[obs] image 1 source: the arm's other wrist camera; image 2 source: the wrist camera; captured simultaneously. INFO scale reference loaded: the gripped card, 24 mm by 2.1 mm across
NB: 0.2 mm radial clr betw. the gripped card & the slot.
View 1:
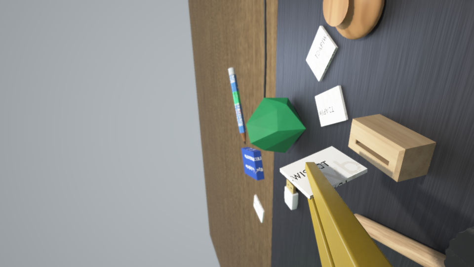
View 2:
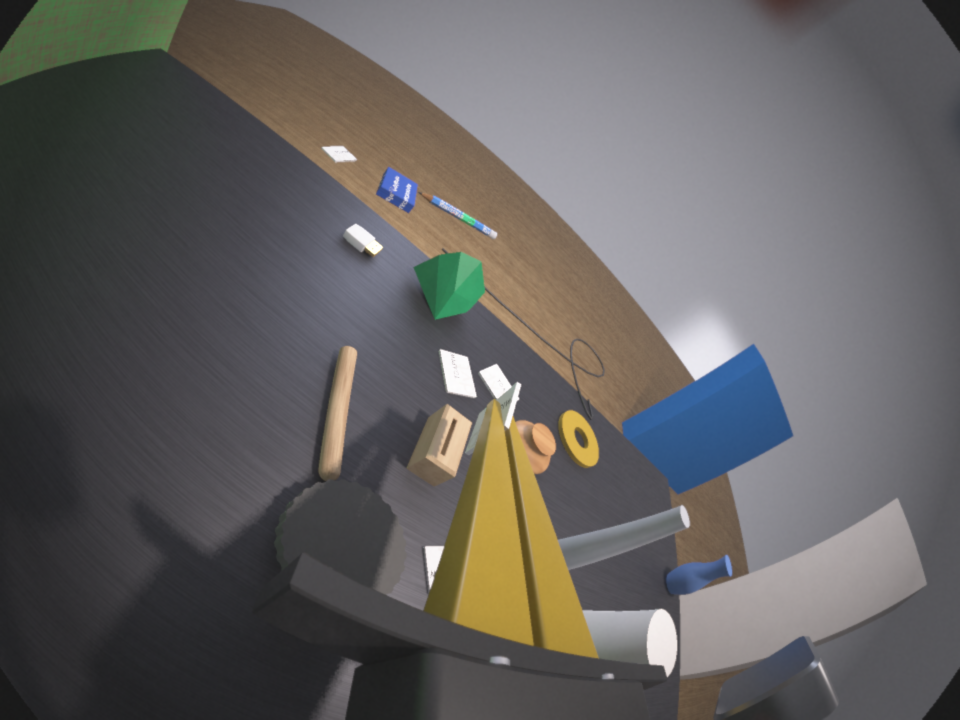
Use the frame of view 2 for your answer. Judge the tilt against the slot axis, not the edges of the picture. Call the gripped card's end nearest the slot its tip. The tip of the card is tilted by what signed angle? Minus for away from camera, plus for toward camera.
-9.6°
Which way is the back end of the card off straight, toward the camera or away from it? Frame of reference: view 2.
Toward the camera, by 9.6°.
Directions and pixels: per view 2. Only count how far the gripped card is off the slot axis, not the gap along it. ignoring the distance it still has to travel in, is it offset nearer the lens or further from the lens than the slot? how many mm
nearer the lens, 2.9 mm
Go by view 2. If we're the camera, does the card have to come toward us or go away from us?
away from us
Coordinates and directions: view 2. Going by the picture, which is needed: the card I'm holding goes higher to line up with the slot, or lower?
higher
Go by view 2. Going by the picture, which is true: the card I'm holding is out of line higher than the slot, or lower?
lower
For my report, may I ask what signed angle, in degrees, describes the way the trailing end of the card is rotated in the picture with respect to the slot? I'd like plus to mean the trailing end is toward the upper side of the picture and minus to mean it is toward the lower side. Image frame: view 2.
+4.1°
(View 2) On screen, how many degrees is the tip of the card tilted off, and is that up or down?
4.1°, down
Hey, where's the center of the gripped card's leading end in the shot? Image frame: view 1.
(348, 158)
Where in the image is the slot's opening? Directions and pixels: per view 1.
(370, 152)
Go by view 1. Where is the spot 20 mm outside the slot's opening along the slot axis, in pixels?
(337, 159)
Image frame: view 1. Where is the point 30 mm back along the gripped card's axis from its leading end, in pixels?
(297, 181)
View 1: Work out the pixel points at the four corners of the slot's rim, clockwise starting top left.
(355, 139), (388, 161), (387, 166), (355, 143)
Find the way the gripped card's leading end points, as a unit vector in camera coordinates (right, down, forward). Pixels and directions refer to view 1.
[0.90, -0.33, 0.29]
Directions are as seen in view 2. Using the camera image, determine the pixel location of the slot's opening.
(449, 436)
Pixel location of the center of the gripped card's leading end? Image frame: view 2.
(474, 433)
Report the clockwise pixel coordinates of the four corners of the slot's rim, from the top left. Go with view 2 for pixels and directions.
(453, 417), (457, 420), (444, 456), (440, 453)
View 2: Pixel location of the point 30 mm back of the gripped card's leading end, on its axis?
(510, 406)
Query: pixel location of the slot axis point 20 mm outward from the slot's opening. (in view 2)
(474, 420)
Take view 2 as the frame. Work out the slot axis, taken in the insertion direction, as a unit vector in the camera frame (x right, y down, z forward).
[-0.65, 0.51, 0.57]
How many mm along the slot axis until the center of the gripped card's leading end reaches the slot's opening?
18.0 mm
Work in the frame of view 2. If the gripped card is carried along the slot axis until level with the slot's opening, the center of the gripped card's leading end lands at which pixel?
(451, 447)
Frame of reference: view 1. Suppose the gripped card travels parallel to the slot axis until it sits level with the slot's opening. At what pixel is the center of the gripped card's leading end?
(378, 151)
